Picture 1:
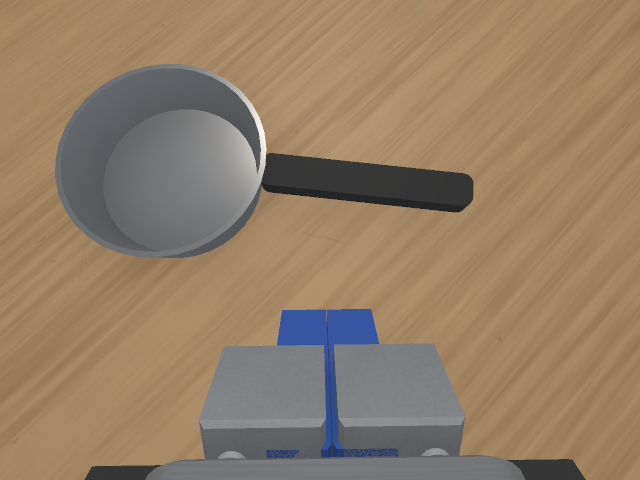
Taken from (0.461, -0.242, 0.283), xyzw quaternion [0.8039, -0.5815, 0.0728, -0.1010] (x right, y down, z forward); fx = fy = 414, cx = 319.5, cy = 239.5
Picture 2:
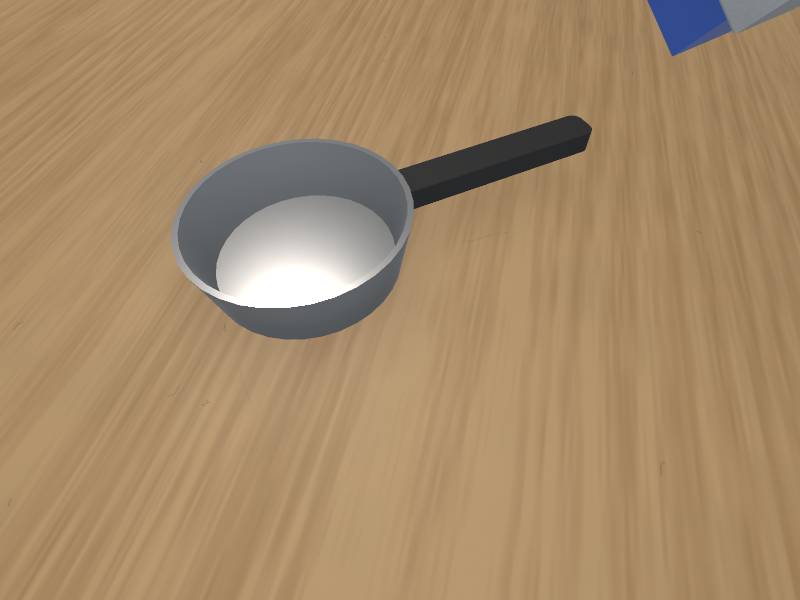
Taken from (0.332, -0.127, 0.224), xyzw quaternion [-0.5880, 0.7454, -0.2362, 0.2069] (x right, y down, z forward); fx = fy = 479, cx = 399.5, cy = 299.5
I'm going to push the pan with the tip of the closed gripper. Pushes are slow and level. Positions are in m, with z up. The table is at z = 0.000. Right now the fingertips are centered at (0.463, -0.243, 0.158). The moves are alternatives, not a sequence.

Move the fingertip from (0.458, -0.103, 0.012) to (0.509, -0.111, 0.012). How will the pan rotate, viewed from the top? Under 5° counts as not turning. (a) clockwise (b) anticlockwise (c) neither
c

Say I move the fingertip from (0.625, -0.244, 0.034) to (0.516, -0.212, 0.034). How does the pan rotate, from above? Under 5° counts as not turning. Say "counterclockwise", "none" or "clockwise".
clockwise

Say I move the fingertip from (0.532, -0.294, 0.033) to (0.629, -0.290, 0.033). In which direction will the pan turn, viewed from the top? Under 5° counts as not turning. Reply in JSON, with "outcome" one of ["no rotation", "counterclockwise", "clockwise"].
{"outcome": "counterclockwise"}

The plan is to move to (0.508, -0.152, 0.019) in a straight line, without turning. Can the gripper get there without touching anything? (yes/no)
no

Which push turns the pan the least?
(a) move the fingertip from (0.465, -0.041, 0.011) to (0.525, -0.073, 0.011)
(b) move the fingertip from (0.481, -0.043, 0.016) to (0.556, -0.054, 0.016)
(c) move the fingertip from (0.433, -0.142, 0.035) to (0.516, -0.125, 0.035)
(c)

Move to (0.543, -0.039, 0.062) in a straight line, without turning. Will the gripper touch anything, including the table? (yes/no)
no
